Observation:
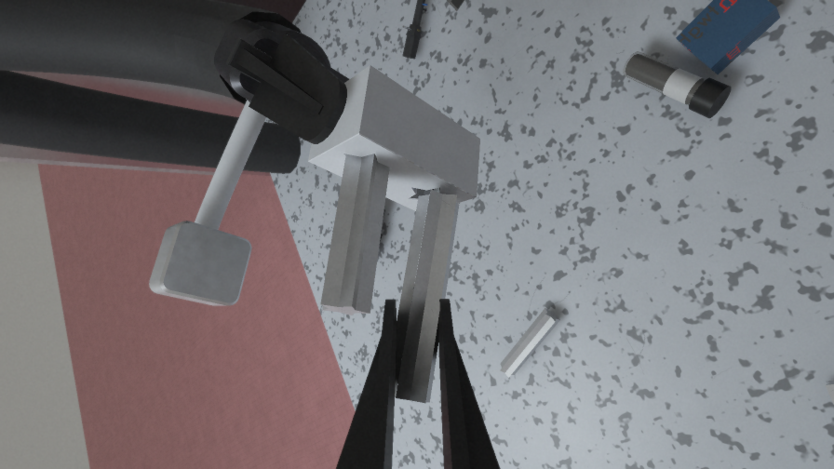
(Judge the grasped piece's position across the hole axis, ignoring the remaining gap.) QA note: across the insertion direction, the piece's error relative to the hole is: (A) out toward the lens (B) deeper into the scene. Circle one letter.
A
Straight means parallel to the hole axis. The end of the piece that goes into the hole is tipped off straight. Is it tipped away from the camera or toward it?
toward
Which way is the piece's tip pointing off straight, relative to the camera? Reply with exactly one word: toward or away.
toward
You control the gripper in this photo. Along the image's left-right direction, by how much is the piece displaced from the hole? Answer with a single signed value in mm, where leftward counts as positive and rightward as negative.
-4.0 mm
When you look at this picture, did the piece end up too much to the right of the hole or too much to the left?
right
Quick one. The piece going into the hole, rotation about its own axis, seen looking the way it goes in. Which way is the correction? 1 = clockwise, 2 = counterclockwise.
2
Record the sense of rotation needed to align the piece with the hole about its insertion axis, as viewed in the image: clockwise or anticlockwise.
anticlockwise
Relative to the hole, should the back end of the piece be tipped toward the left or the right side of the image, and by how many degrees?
Toward the right side, 4 degrees
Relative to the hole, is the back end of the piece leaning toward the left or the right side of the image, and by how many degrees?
Toward the left side, 4 degrees
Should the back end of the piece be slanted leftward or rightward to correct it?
It should be slanted rightward.
